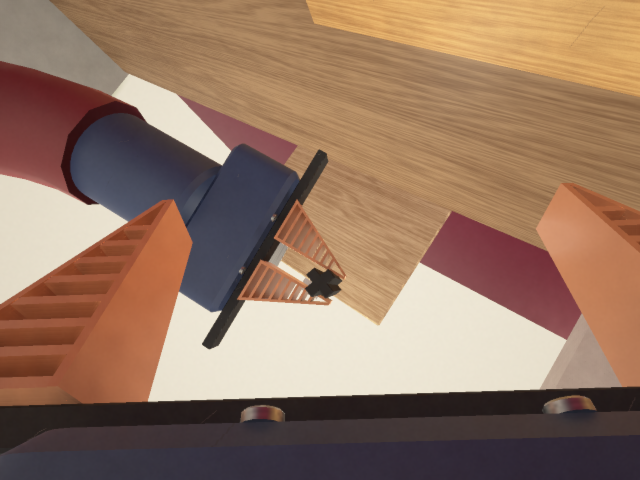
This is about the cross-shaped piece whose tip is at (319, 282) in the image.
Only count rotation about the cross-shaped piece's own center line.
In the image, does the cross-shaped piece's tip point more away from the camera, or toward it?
Toward
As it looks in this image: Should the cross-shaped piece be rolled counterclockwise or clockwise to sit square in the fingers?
Counterclockwise
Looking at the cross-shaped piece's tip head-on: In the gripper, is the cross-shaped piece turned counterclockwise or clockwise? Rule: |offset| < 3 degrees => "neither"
Clockwise
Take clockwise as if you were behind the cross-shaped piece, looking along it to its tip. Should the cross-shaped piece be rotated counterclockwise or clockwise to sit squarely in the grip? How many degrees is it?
20 degrees clockwise
